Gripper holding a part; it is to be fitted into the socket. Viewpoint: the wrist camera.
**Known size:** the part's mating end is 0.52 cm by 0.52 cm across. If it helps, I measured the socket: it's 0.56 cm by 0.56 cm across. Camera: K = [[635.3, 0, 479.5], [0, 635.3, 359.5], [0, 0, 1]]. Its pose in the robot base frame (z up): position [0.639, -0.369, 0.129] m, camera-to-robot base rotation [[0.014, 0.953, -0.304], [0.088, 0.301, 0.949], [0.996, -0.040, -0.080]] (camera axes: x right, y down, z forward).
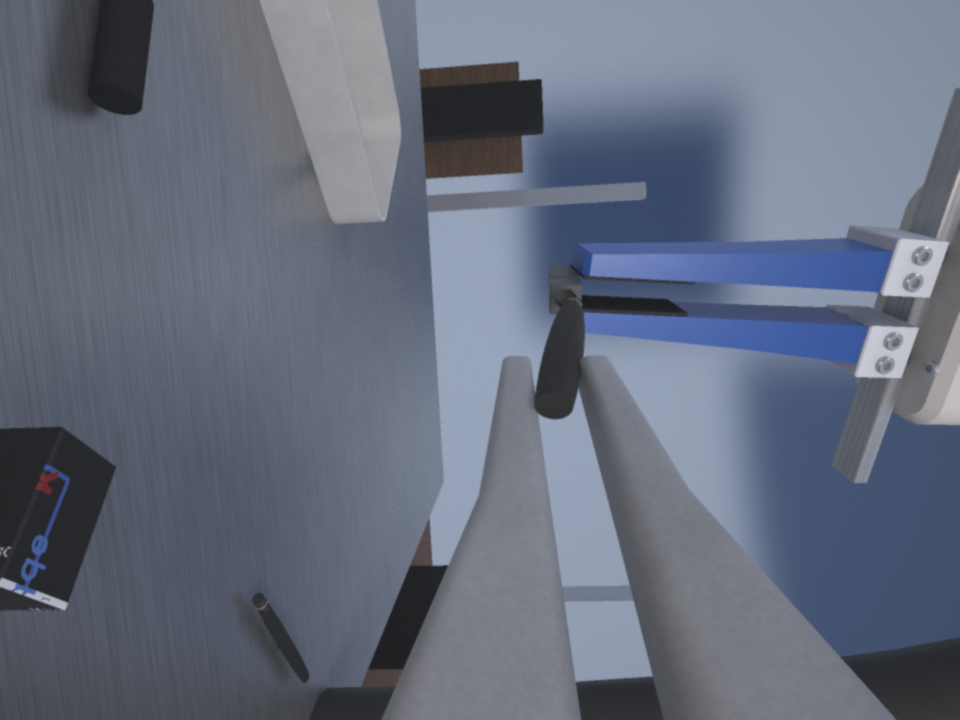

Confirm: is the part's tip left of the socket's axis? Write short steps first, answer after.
Leading end at [572, 305], socket at [565, 299]
Gap along the axis ≈ 5.5 mm
Pushed straight in, it lands at [571, 299]
Its miss has a component of 5.6 px right
Scale that way ≈ 3.64 px/mm
Offset = 5.6 / 3.64 = 1.5 mm
=> no
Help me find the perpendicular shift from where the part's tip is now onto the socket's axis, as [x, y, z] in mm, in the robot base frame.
[-0.1, 0.0, -1.6]
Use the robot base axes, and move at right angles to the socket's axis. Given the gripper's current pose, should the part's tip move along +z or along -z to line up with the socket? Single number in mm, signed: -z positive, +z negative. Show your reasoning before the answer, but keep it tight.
Move right ≈ -1.5 mm, along [-0.08, -0.10, 0.99]
Move farther from the camera ≈ -0.3 mm, along [0.77, 0.63, 0.13]
z: -1.5 × 0.99 + -0.3 × 0.13 = -1.5 mm
=> 1.5
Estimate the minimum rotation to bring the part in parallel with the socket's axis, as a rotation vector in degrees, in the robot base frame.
[-4, -3, 7]
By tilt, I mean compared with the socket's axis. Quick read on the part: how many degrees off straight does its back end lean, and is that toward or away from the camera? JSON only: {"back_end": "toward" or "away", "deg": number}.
{"back_end": "toward", "deg": 7}
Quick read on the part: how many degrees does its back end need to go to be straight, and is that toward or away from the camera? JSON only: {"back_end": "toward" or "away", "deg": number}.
{"back_end": "away", "deg": 7}
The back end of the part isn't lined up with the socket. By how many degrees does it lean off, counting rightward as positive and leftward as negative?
-4°
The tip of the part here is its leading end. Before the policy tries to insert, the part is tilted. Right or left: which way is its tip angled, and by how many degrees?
Right, 4 degrees
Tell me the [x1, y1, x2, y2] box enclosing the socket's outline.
[555, 289, 575, 309]
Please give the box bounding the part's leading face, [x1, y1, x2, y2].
[562, 296, 582, 315]
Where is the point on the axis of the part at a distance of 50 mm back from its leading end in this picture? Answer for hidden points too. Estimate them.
[563, 353]
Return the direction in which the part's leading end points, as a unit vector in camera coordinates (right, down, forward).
[0.17, -0.27, 0.95]
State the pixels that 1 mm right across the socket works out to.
3.6
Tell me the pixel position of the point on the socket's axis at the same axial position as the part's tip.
[566, 305]
